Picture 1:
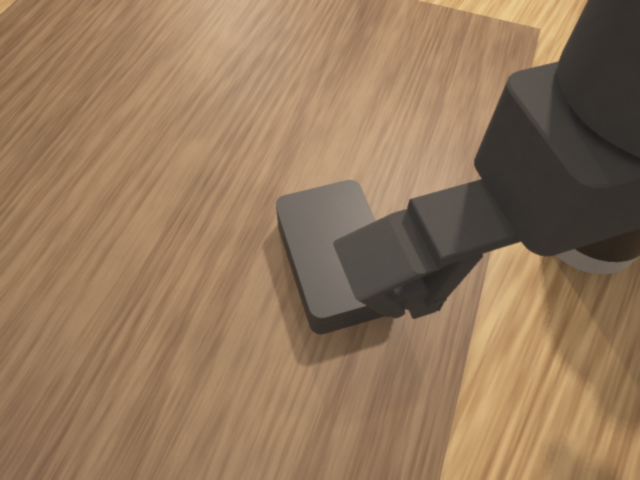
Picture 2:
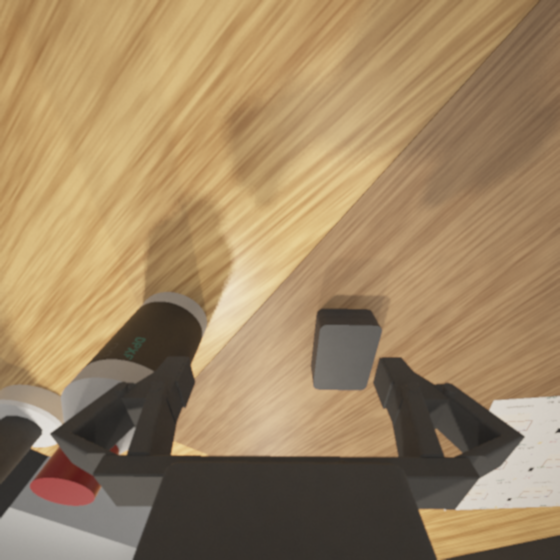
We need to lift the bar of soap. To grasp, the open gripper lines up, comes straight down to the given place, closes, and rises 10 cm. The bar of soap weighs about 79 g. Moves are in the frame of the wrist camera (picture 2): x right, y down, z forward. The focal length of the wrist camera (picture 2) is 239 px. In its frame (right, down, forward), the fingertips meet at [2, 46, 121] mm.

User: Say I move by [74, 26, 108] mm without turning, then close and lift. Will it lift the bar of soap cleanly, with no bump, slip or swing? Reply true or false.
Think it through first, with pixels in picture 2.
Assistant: Open fingertips: [310, 354] and [407, 354]
Their height above the table: 11 mm
Way in: clear.
The fingers overlap it by 13 mm from their tips.
Width at the pads: 52 mm
Once gripped, the pads press on it head-on.
Weight: about 79 g
Center of mass: [342, 351], 5 mm horizontally from the middle of where it's gripped
The pads can hold that.
Answer: true
